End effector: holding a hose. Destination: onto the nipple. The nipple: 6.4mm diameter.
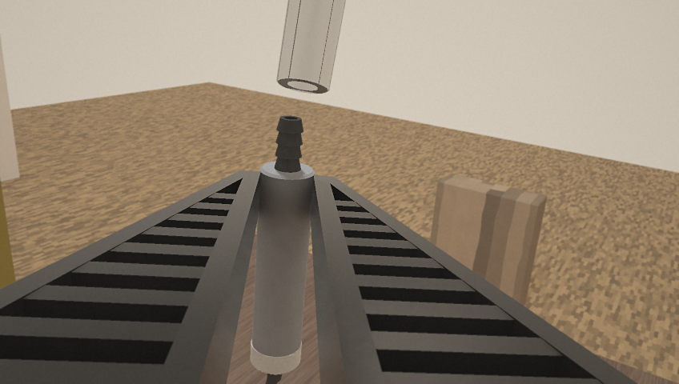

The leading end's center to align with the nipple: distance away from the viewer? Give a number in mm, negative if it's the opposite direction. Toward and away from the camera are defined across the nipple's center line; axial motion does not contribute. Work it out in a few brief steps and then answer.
Leading end at (302, 85), nipple at (290, 118)
Gap along the axis ≈ 8.4 mm
Pushed straight on, it lands at (300, 123)
Its miss has a component of 4.9 px toward the viewer
Scale that way ≈ 0.99 px/mm
Offset = 4.9 / 0.99 = 4.9 mm
=> 4.9
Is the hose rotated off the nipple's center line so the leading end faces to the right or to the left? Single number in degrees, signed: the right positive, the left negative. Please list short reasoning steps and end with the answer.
Leading end at (302, 85)
10 mm back along its center line: (310, 39)
If it were straight, that would be at (306, 38)
The difference has a component of 4.4 px to the right
At about 4.75 px/mm, that's 4.4 / 4.75 = 0.9 mm
Its tail end leans asin(0.9 / 10) = 5° that way, so its leading end points to the left
=> -5
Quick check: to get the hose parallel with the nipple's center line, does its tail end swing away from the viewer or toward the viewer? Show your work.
If it were straight, the hose would be seen about 81° from end-on
It's seen about 76° from end-on
Its tail end leans 81 - 76 = 5° toward the viewer, so its leading end points away from the viewer
=> away
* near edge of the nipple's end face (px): (290, 120)
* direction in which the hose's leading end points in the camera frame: [-0.19, 0.90, 0.40]
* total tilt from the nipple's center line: 7°
